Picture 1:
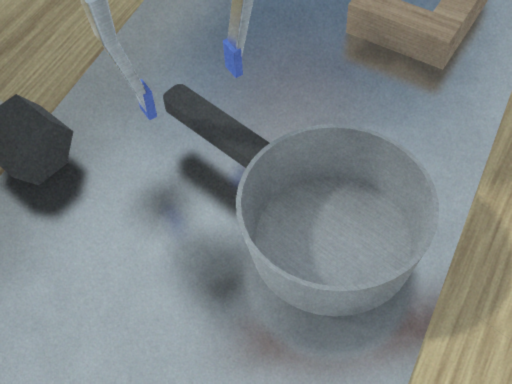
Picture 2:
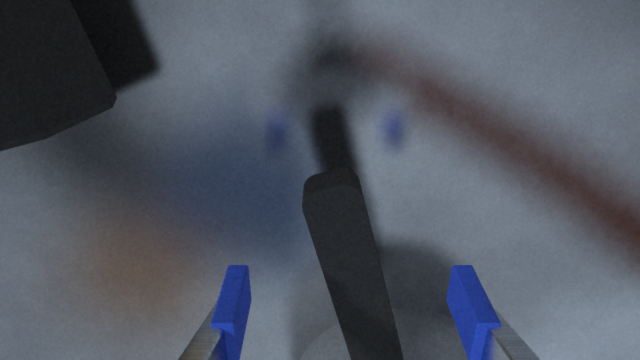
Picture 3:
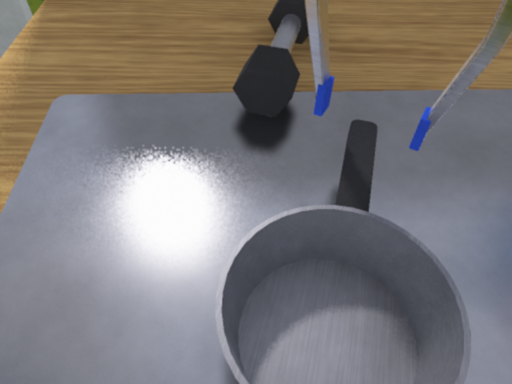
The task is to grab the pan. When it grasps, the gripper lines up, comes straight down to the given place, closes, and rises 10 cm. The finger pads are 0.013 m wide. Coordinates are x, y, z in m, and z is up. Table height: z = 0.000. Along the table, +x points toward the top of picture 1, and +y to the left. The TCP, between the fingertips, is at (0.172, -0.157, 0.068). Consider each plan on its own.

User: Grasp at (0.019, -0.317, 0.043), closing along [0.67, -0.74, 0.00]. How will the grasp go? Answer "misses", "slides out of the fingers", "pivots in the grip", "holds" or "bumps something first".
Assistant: misses

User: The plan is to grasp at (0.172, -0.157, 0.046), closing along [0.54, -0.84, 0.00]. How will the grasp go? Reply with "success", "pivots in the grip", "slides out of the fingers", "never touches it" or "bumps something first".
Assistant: pivots in the grip

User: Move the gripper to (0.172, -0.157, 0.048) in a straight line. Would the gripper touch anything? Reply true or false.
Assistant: false
